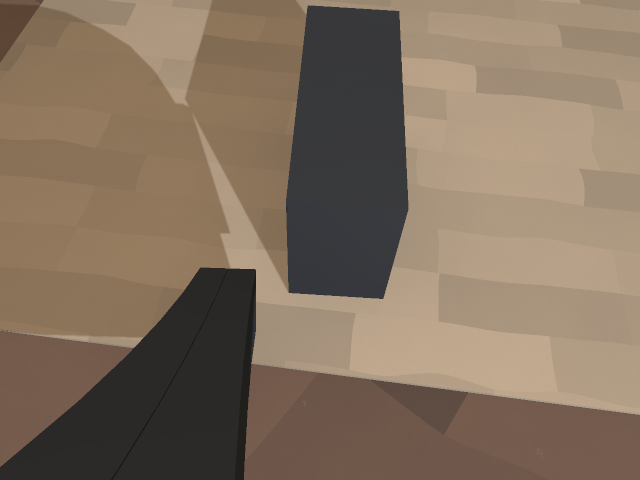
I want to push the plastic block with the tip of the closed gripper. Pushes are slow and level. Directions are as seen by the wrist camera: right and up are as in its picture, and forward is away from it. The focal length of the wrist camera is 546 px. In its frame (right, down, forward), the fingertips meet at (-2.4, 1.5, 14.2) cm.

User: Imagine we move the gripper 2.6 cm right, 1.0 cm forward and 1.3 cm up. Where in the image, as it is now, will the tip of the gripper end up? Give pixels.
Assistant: (330, 246)

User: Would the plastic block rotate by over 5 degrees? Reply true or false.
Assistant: true
